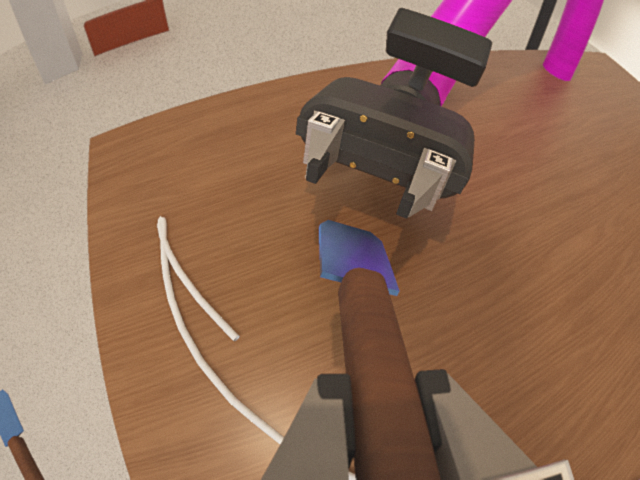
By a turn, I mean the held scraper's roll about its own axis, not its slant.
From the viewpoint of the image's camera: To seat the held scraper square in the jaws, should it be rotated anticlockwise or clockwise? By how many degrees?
Anticlockwise, 16 degrees
